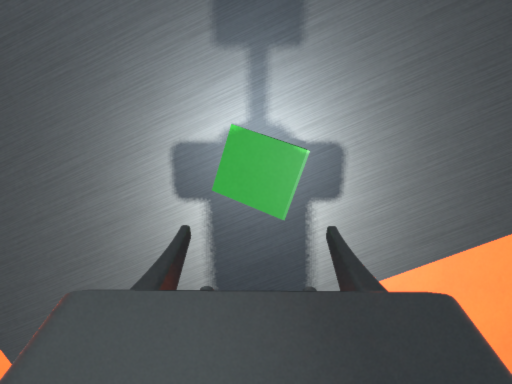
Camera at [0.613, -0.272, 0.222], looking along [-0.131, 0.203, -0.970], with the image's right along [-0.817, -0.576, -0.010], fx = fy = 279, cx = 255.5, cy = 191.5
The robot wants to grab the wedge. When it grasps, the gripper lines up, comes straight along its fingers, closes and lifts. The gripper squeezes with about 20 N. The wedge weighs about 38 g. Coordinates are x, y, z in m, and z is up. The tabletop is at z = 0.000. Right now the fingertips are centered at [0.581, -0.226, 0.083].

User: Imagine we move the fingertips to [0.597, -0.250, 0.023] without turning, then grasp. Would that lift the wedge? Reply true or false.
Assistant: false
